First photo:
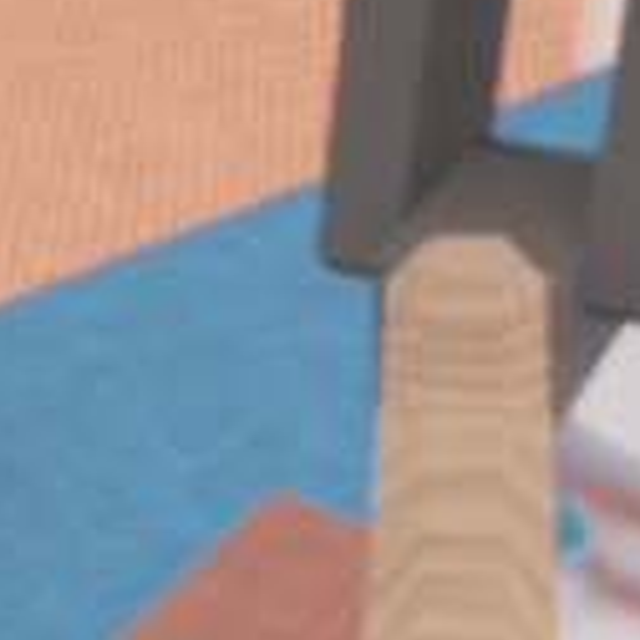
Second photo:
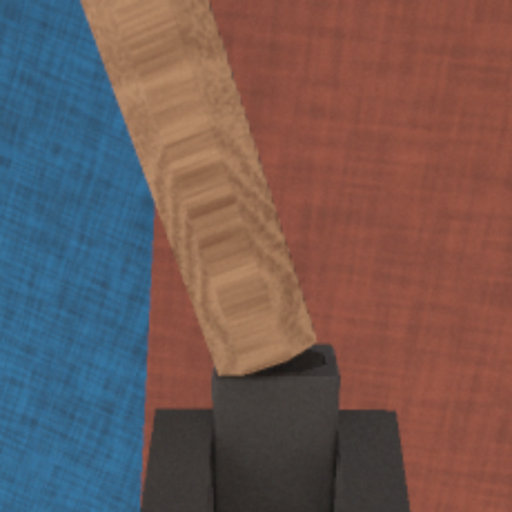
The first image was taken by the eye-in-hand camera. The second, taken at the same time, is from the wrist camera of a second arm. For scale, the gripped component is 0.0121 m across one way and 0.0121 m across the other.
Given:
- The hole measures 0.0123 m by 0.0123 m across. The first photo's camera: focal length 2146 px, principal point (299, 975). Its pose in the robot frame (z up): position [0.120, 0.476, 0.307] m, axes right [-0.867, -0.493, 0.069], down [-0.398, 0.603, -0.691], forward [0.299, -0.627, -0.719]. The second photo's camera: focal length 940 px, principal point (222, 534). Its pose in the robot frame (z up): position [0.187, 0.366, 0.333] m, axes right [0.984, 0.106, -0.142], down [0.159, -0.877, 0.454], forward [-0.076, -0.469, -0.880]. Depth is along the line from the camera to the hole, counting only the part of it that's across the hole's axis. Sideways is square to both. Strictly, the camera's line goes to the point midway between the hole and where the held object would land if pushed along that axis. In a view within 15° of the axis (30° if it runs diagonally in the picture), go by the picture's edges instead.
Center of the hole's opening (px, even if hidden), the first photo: (460, 359)
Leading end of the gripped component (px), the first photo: (465, 309)
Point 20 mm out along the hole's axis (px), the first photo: (368, 484)
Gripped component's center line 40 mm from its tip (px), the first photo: (460, 614)
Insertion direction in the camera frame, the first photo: [0.39, -0.65, 0.65]
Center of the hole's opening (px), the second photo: (275, 358)
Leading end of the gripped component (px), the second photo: (267, 353)
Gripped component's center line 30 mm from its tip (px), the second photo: (177, 92)
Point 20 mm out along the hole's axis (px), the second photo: (278, 190)
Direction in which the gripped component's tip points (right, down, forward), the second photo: [0.34, 0.86, 0.39]
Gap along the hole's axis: 2 mm
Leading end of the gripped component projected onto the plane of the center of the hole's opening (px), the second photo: (267, 371)
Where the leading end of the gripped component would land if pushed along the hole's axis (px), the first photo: (474, 296)
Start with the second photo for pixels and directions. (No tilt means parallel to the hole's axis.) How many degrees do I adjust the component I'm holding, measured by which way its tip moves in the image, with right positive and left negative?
-19°
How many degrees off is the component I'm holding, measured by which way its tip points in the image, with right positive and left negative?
19°
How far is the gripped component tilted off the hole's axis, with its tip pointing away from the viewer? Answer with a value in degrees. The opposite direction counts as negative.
-1
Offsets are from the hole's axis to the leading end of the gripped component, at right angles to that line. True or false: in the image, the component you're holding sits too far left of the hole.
True
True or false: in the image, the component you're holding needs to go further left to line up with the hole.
False
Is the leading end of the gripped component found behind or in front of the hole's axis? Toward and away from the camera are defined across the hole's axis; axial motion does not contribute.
In front
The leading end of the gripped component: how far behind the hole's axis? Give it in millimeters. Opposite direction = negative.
-6
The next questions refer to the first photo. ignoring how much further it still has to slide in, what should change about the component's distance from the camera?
make it farther
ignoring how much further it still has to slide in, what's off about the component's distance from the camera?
it's too close
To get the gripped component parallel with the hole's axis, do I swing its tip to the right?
Yes
